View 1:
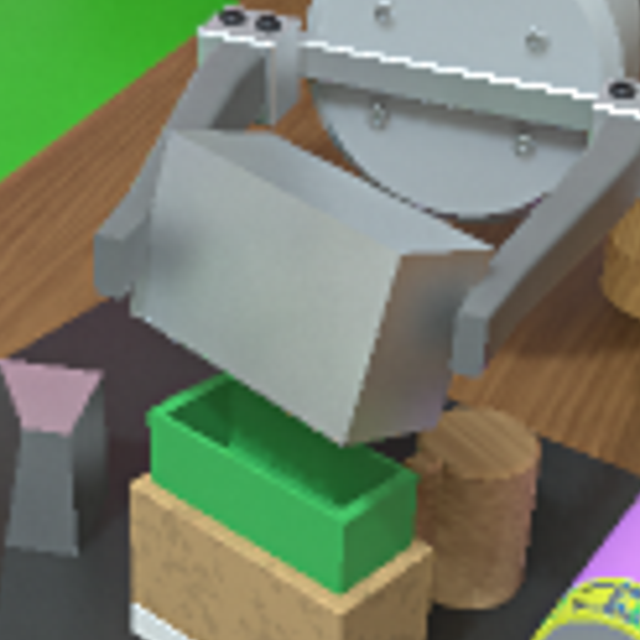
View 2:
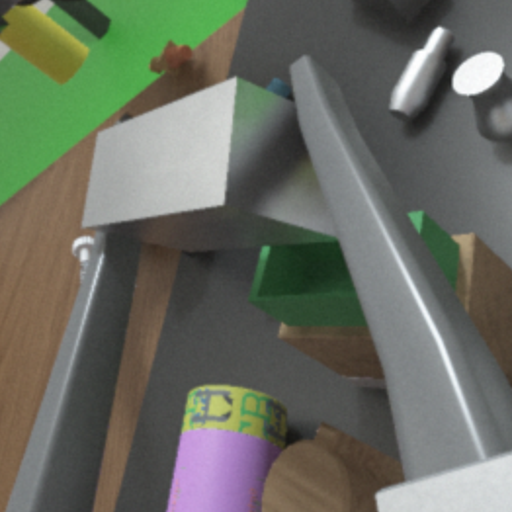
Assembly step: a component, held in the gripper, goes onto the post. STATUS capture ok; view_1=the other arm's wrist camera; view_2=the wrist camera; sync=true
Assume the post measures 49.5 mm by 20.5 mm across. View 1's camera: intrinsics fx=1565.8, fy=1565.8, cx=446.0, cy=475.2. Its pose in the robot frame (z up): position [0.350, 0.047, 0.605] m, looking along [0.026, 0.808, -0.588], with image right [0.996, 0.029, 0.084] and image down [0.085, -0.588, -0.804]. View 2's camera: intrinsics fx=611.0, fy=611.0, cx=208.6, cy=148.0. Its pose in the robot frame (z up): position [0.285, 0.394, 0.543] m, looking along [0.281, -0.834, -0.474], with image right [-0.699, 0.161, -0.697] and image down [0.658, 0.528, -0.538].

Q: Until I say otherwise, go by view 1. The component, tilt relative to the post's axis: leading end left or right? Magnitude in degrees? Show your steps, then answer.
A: Leading end at (280,369)
30 mm back along its center line: (324,207)
If it were straight, that would be at (284,214)
The difference has a component of 40.5 px right
At about 6.08 px/mm, that's 40.5 / 6.08 = 6.7 mm
Its back end leans asin(6.7 / 30) = 13° that way, so its leading end points left
Final answer: Left, 13°
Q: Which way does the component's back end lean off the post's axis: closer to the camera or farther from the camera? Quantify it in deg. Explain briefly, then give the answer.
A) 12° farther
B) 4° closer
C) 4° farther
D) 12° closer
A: If it were straight, the component would be seen about 57° from end-on
It's seen about 69° from end-on
Its back end leans 69 - 57 = 12° farther from the camera, so its leading end points closer to the camera
Final answer: A
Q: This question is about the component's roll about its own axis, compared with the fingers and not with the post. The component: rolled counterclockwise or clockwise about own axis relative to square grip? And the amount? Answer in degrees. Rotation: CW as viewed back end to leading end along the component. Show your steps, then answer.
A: Across its leading end, its midline runs from (179,306) to (391,438)
Square in the fingers, that would run from (141,316) to (422,423)
So it's rolled about 25° clockwise
Final answer: Clockwise, 25°
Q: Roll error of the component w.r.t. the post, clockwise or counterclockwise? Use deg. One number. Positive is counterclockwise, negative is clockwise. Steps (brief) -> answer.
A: Across its leading end, its midline runs from (179,306) to (391,438)
Matched to the post, that would run from (174,307) to (396,436)
So it's rolled about 3° clockwise
Final answer: -3
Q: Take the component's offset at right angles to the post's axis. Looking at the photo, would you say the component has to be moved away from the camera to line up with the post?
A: Yes
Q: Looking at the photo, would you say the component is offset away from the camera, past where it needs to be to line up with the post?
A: No
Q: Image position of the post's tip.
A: (281,442)
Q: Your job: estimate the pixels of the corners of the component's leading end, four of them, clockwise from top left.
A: (128,311), (227,302), (436,428), (342,447)
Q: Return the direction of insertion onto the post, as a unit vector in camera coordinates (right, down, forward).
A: [-0.08, 0.80, 0.59]
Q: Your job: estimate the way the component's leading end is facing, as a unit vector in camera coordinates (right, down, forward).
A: [-0.29, 0.87, 0.39]
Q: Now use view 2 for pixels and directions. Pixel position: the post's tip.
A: (327,259)
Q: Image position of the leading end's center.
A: (262,197)
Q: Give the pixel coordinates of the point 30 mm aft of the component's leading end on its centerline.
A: (162,166)
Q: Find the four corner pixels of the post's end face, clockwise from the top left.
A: (266,234), (423,210), (411,294), (247,301)
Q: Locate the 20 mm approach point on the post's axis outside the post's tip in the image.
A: (276,221)
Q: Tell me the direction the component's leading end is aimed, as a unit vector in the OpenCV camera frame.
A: [0.77, 0.27, 0.57]
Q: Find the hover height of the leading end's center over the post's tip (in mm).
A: 21.5 mm
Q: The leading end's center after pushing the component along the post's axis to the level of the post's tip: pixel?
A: (316,238)
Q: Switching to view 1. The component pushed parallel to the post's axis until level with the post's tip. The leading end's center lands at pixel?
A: (277,468)
